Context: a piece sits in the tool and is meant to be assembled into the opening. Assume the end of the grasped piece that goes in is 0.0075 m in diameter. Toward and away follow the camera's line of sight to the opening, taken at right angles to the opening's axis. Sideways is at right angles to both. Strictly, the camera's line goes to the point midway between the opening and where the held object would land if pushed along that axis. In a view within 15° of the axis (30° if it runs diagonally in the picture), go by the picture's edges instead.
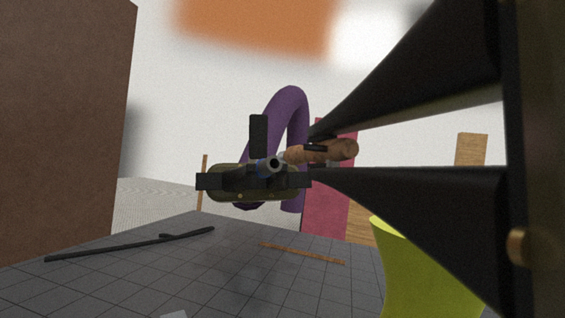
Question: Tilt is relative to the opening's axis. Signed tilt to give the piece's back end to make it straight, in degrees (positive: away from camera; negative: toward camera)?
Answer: +8°
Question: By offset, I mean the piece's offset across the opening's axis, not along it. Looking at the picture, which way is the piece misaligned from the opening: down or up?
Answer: Up
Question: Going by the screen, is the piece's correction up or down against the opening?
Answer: The correction is down on the screen.
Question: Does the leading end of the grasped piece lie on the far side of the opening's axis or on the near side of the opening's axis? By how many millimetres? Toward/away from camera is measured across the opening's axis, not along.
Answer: Near side, 4.1 mm
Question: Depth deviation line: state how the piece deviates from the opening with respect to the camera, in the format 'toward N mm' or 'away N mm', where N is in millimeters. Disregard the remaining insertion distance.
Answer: toward 4.1 mm
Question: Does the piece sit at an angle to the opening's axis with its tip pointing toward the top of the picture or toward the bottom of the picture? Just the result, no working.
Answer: Up
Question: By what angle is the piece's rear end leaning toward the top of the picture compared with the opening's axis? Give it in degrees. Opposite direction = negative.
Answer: -6
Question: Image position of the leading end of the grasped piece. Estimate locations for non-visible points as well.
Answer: x=281, y=157
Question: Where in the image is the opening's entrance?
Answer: x=274, y=163
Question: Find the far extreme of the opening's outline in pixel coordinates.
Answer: x=278, y=161
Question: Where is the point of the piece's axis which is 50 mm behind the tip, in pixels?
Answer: x=319, y=152
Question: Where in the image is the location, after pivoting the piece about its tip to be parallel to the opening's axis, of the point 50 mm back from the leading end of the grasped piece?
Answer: x=326, y=135
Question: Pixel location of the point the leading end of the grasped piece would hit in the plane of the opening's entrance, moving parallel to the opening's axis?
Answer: x=268, y=163
